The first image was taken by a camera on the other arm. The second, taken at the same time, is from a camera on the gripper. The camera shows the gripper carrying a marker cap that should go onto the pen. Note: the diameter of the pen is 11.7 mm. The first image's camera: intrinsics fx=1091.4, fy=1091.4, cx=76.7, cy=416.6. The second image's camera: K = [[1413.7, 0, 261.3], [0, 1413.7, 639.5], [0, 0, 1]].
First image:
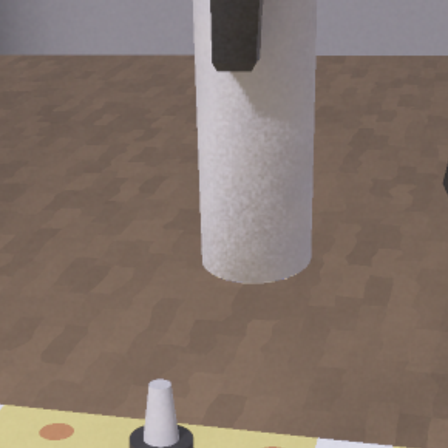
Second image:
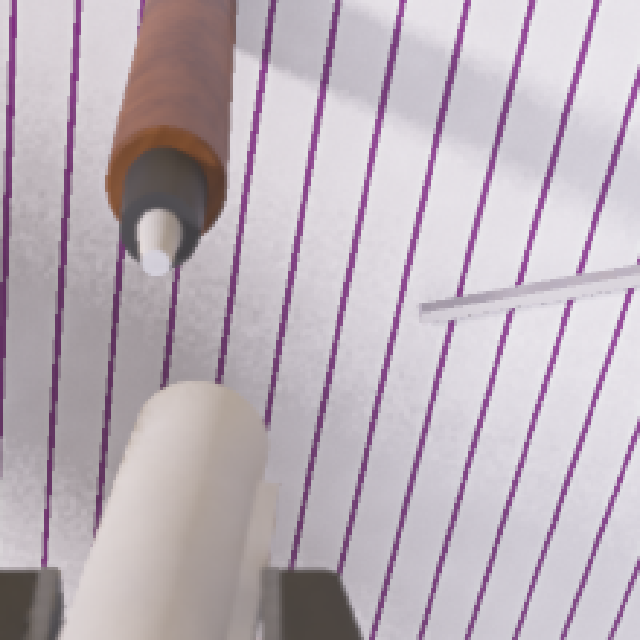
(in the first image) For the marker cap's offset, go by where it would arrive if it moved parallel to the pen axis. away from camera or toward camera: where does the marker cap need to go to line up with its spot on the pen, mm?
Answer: toward camera, 4.4 mm
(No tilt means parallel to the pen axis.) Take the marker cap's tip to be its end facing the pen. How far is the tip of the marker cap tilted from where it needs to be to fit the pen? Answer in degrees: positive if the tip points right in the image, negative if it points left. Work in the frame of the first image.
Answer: +2°
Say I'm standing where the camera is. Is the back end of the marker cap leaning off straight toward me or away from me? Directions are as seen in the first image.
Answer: Toward
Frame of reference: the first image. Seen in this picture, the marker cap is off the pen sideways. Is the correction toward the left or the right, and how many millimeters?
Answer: Toward the left, 14.9 mm
